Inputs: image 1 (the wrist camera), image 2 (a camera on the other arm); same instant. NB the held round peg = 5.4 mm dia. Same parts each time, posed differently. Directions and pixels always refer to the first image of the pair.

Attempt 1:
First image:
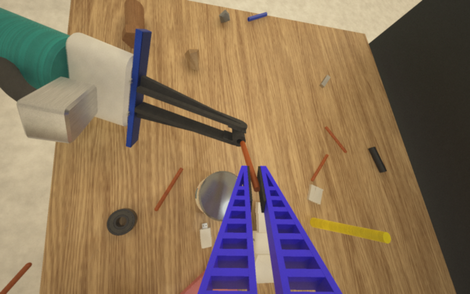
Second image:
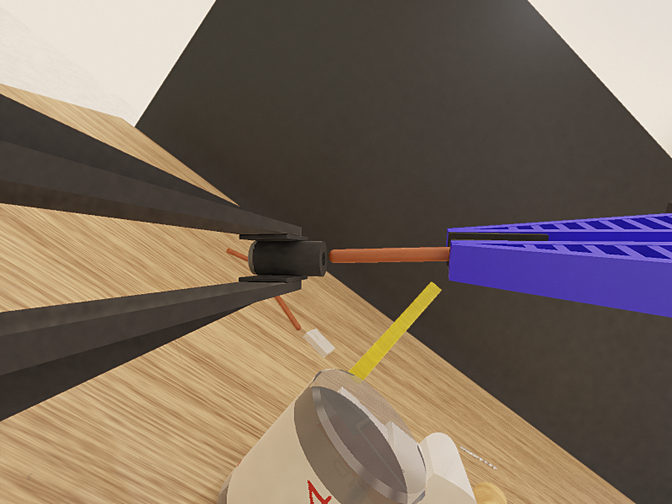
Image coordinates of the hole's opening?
[239, 141]
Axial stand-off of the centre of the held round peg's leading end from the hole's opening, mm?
1 mm

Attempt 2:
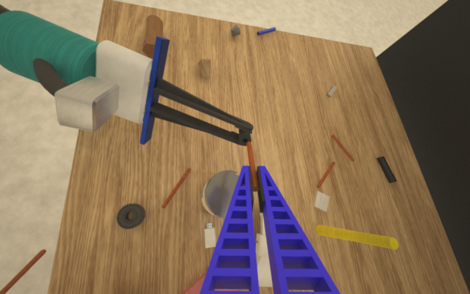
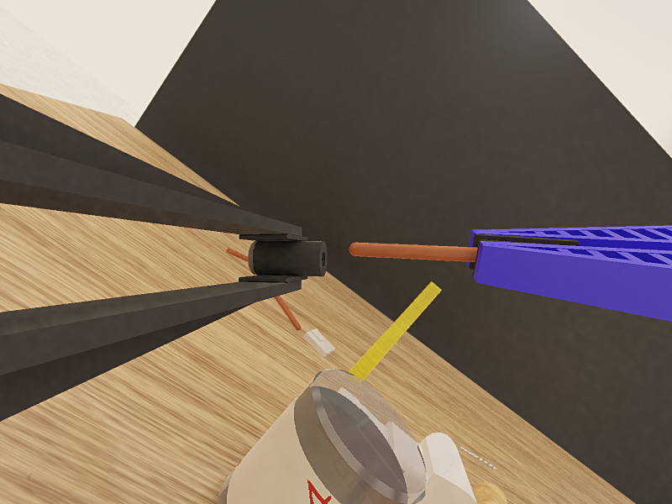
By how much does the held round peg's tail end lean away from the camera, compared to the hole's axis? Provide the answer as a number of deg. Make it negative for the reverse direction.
2
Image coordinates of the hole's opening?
[245, 140]
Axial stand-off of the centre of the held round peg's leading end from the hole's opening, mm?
10 mm
